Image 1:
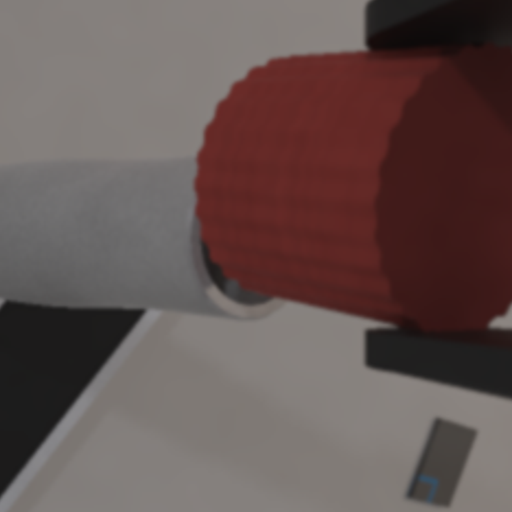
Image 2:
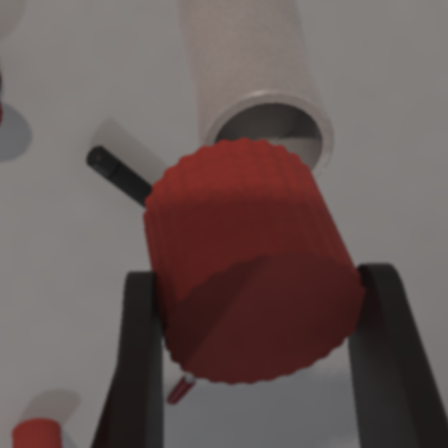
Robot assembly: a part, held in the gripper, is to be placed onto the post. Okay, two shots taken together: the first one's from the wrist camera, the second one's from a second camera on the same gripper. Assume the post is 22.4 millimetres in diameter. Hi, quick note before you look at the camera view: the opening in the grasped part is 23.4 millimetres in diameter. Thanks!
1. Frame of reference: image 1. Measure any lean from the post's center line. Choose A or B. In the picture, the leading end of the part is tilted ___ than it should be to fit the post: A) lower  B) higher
B
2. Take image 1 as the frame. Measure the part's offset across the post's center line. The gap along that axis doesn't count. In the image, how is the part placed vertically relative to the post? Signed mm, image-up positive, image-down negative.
+7.1 mm
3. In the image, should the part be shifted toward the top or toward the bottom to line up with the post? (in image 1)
Toward the bottom
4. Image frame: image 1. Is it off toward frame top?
Yes
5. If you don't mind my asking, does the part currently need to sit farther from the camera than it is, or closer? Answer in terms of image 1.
farther
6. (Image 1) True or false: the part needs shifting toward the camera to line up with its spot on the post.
False
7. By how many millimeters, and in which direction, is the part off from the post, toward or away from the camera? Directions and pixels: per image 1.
4.4 mm toward the camera
